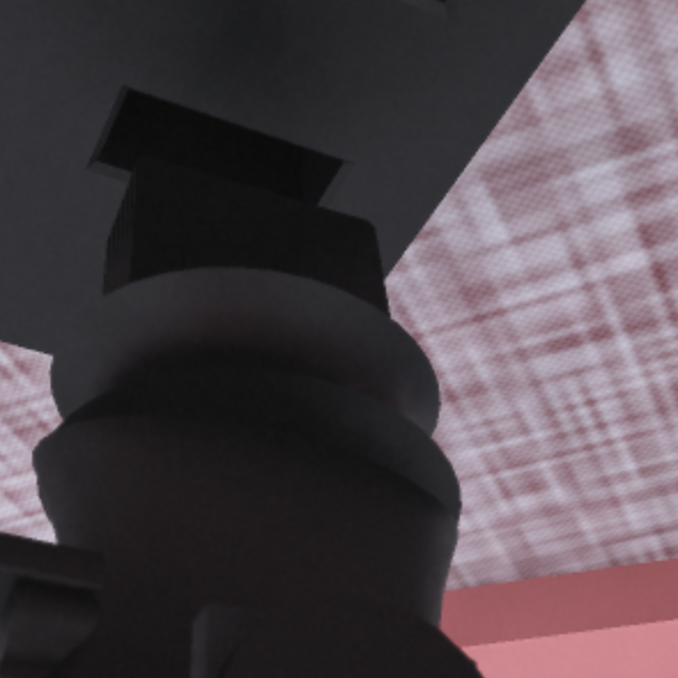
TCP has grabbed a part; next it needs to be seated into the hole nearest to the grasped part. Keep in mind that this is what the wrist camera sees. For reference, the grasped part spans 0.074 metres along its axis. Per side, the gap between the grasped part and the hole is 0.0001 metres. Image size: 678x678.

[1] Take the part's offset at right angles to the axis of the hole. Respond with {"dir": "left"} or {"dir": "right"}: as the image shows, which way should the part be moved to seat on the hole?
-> {"dir": "left"}
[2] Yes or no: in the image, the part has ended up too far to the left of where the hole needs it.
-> No
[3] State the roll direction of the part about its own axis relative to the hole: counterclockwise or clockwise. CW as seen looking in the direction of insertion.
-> Counterclockwise
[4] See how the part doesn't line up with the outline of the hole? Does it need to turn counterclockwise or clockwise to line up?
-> clockwise
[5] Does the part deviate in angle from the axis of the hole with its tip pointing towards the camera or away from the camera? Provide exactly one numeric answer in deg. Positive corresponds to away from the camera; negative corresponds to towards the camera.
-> 7
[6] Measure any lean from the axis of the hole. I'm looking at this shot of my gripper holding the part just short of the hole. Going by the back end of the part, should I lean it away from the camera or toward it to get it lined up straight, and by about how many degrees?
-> Away from the camera, 7°
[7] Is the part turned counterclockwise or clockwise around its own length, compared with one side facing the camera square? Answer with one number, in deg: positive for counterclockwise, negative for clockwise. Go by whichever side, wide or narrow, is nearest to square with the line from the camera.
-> -22
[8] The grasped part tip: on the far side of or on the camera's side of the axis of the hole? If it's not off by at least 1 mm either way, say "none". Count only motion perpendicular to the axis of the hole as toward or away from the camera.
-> Camera's side
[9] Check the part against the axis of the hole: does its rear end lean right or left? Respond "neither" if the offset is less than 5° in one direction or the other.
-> neither
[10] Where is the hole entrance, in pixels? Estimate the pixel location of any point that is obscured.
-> (219, 166)
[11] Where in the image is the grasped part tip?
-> (240, 227)
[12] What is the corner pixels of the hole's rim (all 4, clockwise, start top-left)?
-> (127, 94), (344, 167), (303, 232), (95, 166)
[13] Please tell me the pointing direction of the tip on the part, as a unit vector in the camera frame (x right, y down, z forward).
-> [-0.01, -0.64, 0.77]
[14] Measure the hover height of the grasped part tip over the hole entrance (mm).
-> 11.7
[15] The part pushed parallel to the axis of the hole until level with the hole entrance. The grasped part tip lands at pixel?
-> (242, 144)
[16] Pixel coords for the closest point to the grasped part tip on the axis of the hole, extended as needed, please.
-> (215, 249)
